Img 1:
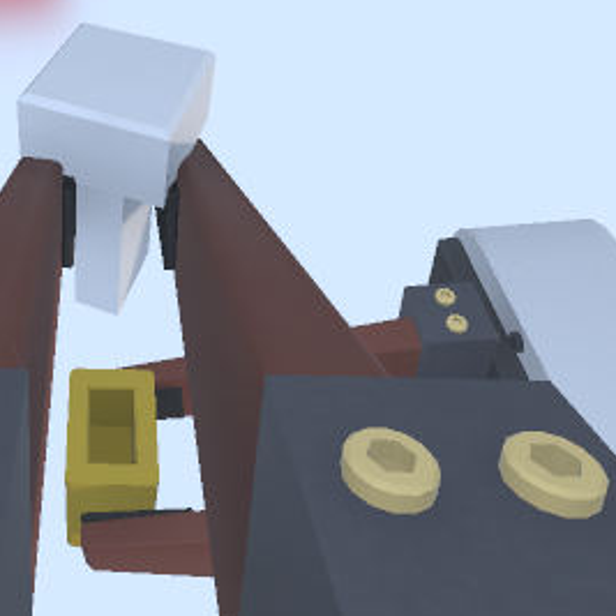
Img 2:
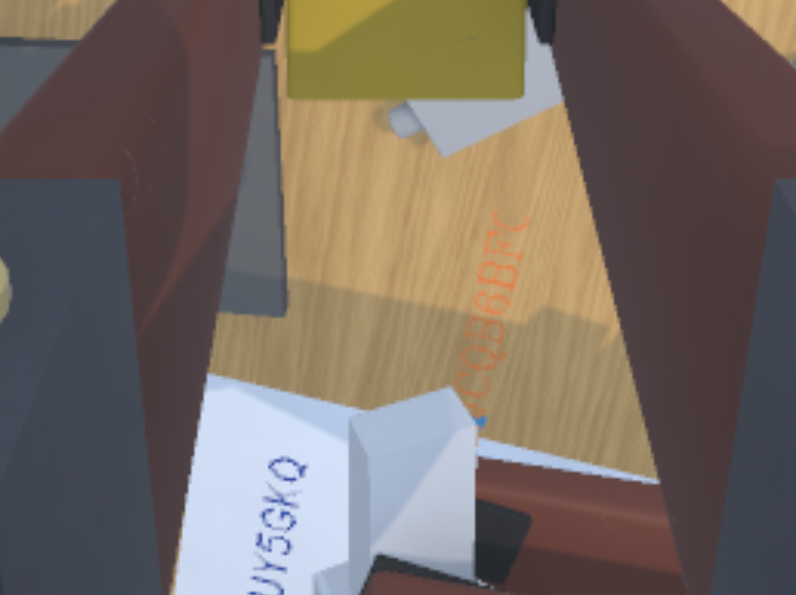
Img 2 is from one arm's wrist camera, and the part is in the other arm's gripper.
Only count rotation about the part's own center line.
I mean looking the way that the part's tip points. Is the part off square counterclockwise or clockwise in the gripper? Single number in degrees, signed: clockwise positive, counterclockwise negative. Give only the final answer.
21.7
